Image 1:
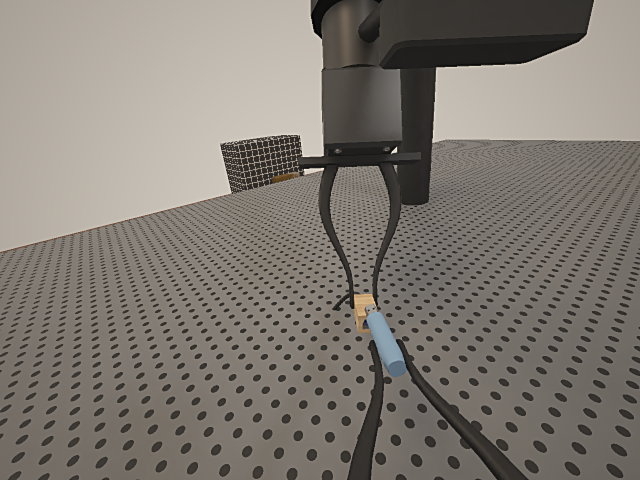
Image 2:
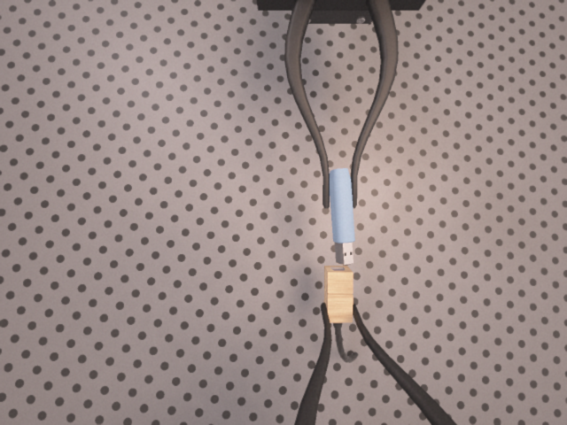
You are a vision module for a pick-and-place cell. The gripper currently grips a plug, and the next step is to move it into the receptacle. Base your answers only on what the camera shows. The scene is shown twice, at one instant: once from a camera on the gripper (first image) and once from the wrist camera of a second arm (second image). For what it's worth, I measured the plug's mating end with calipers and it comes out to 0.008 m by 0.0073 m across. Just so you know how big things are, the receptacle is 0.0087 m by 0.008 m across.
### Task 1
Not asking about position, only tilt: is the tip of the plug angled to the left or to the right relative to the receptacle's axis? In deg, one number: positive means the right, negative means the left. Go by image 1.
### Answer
-4

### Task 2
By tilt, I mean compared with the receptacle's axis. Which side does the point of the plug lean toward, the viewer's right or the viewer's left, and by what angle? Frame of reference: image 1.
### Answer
The viewer's left, 4°

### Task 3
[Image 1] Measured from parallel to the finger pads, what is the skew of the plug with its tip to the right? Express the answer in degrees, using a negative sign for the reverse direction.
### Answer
-4

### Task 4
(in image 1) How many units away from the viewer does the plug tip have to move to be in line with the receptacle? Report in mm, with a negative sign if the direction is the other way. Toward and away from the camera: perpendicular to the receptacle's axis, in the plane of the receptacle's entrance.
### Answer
16.7

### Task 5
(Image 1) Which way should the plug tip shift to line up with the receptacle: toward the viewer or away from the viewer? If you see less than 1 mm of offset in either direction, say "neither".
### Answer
Away

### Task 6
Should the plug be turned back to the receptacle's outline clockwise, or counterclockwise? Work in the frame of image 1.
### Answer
clockwise

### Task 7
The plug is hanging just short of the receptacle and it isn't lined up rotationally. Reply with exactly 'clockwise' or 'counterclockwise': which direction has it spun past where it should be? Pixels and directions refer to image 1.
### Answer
counterclockwise
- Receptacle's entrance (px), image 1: x=368, y=324
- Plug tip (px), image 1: x=370, y=309
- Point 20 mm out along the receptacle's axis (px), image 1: x=374, y=342
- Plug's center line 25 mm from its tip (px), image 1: x=381, y=333
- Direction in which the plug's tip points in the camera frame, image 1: [-0.09, -0.30, 0.95]
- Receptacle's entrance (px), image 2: x=337, y=268
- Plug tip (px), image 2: x=345, y=263
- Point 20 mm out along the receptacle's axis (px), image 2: x=338, y=236
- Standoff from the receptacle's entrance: 8.1 mm
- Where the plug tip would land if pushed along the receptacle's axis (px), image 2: x=345, y=277
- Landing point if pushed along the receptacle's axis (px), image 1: x=368, y=302
